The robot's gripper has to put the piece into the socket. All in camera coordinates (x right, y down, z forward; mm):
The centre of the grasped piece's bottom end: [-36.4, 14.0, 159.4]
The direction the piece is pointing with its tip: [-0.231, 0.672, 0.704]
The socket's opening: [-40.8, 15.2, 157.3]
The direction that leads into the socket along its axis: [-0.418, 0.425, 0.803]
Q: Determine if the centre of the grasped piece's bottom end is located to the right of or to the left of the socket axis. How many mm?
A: 4.5 mm right
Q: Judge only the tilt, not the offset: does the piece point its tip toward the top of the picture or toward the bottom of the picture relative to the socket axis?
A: down
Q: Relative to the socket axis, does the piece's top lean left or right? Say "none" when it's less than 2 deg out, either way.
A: left
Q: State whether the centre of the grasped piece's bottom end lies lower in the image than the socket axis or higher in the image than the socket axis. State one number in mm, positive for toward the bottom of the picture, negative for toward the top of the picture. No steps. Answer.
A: -2.0
